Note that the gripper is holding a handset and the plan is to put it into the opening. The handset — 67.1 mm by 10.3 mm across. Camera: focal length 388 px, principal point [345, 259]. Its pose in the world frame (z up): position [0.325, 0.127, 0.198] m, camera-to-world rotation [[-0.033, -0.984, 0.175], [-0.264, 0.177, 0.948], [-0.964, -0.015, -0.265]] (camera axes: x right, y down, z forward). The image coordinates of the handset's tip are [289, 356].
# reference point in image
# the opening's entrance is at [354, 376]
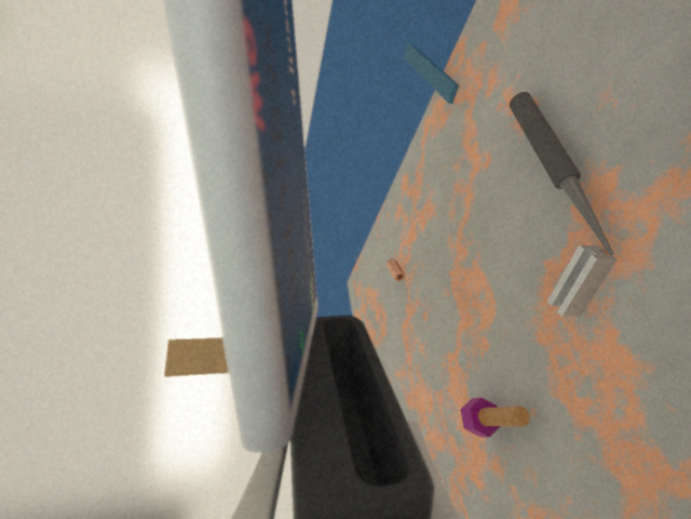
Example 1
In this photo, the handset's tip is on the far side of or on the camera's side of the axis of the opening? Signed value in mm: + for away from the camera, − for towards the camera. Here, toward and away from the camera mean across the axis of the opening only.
+5.9
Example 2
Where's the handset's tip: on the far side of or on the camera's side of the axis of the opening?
far side
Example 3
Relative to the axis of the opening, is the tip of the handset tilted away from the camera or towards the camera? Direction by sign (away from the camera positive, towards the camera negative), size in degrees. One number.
0
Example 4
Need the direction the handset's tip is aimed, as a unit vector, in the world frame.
[-0.87, 0.46, -0.15]
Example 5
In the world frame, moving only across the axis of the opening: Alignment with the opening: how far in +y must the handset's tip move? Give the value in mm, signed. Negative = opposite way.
-8.6
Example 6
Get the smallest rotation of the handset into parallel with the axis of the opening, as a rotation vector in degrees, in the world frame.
[2, 3, 0]
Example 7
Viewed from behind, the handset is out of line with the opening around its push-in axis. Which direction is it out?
Clockwise
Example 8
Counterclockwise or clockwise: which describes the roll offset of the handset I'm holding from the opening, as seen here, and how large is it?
Clockwise, 11°.
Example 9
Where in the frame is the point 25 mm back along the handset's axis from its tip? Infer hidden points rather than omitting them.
[280, 271]
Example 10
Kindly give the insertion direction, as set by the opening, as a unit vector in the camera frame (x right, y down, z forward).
[-0.01, 0.95, 0.32]
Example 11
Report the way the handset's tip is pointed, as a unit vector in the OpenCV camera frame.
[0.05, 0.94, 0.33]
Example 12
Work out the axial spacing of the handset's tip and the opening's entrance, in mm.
3.1
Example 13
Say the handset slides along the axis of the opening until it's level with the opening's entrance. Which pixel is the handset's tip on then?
[290, 365]
